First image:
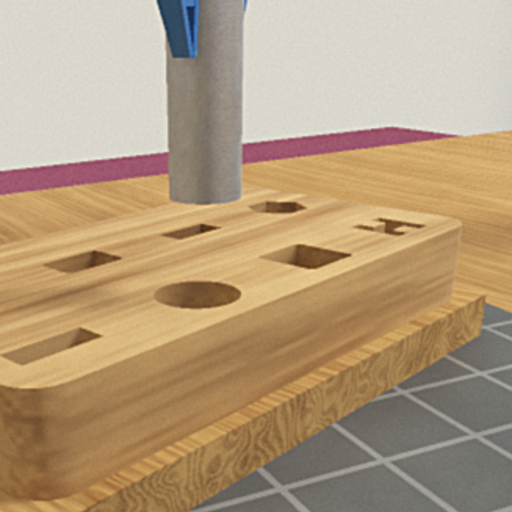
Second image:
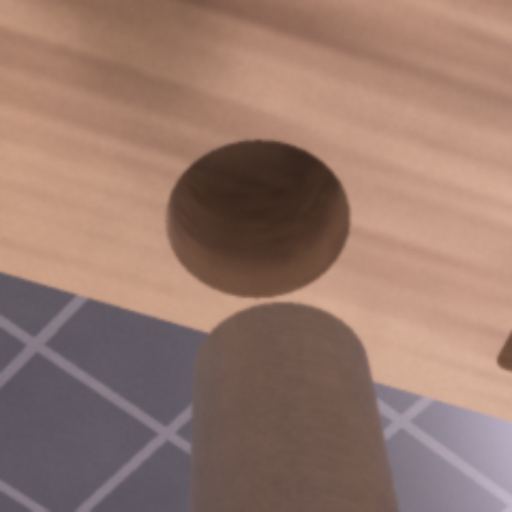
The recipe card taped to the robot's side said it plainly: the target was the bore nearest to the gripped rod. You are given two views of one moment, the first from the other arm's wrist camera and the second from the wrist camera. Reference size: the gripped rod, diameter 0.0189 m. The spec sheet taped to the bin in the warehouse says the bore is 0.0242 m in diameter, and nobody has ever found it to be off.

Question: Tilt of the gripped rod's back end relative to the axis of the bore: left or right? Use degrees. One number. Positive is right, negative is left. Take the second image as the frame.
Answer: 0.0
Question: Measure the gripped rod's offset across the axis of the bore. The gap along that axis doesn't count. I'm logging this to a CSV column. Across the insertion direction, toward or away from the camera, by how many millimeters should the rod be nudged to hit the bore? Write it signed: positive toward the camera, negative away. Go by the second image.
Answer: 2.0
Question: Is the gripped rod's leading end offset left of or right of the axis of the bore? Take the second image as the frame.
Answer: right
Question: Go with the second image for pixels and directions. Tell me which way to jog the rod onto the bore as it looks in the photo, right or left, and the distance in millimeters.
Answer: Left, 1.3 millimeters
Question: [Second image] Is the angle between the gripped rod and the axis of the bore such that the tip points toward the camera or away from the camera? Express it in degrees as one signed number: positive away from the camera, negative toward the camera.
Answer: -0.1
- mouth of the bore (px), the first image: [197, 294]
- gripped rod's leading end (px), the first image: [205, 197]
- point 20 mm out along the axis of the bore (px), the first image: [196, 222]
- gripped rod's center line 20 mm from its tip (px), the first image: [204, 117]
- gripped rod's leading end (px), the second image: [281, 374]
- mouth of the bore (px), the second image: [257, 221]
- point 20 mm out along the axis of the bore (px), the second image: [265, 320]
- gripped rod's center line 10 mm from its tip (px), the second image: [287, 446]
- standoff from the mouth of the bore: 26.4 mm
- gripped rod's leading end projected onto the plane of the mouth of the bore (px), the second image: [268, 234]
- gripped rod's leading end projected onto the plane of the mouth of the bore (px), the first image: [205, 293]
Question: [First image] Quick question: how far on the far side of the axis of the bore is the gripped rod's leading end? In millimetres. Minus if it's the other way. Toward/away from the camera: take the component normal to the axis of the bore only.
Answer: 0.5
